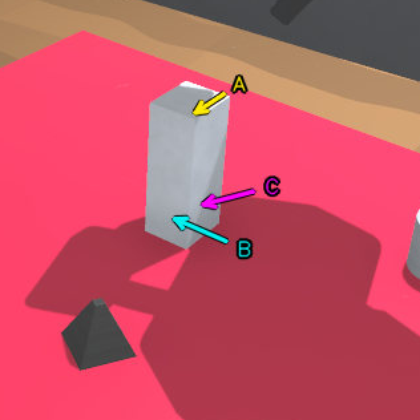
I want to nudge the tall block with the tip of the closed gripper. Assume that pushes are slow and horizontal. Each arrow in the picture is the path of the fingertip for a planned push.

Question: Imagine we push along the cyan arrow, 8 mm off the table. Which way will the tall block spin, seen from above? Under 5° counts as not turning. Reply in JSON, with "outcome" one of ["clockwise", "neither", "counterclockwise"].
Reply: {"outcome": "clockwise"}
